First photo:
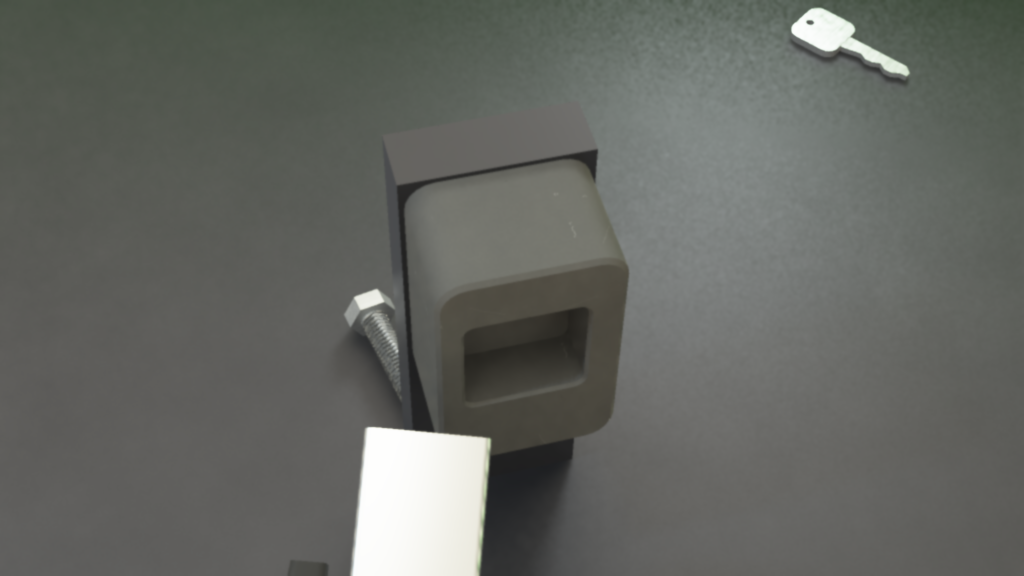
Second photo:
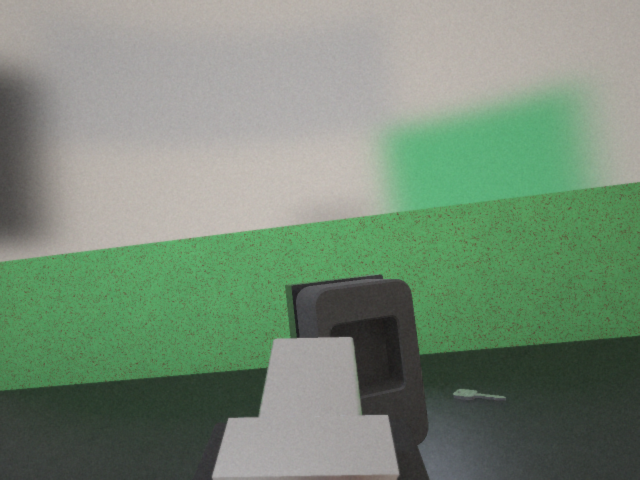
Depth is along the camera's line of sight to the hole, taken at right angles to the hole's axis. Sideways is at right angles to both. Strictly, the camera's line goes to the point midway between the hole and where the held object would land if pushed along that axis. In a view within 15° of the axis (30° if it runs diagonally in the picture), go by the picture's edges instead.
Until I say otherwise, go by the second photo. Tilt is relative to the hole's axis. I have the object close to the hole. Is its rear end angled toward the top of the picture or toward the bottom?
Bottom
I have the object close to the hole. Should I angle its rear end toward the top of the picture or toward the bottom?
Top
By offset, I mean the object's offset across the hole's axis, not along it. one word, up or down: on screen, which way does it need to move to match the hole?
up
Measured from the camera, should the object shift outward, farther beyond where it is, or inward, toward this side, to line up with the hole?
Outward
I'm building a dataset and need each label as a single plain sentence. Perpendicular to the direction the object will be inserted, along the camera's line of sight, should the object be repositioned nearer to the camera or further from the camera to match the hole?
It should be repositioned further from the camera.
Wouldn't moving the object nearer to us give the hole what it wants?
No
